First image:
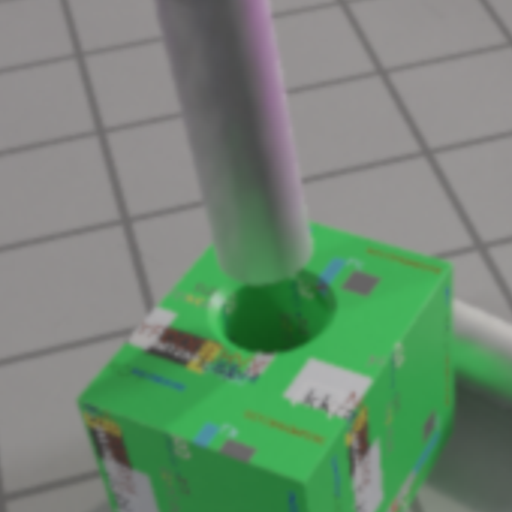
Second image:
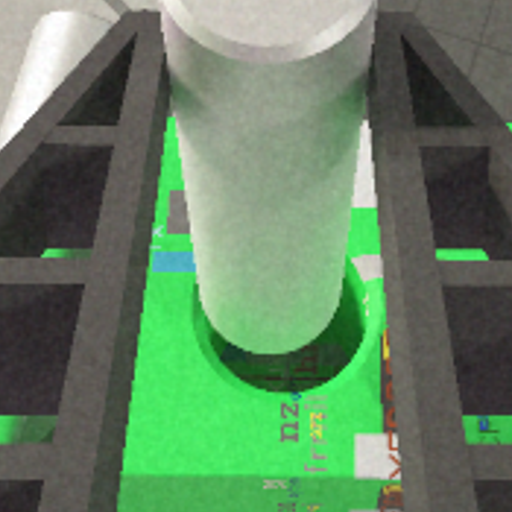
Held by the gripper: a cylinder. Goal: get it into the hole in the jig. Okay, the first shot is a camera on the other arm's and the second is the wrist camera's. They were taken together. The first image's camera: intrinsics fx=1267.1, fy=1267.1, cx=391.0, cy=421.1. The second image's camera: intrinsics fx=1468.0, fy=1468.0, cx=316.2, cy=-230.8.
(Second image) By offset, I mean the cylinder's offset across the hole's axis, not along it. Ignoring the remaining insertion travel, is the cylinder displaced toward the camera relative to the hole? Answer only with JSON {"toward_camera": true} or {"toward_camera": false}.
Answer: {"toward_camera": true}
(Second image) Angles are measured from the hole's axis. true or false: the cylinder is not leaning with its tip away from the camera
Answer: false
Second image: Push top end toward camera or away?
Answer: away
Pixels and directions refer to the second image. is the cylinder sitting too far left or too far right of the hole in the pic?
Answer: too far left
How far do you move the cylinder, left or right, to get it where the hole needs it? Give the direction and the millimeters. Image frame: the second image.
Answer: 2.5 mm right
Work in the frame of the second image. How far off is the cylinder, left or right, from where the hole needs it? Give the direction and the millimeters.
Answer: 2.5 mm left
